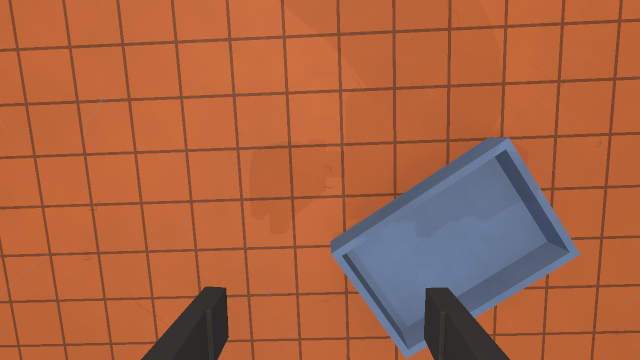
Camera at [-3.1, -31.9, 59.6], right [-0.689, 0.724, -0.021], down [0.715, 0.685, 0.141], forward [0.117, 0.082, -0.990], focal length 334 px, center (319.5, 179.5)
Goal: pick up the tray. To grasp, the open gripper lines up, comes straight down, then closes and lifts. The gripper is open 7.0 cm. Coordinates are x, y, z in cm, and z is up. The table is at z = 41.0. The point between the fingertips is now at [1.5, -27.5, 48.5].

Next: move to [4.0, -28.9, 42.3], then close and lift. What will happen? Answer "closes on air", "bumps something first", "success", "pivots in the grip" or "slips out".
bumps something first

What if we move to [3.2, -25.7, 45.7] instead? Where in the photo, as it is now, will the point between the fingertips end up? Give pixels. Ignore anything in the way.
[328, 331]

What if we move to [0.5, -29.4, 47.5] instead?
[308, 248]
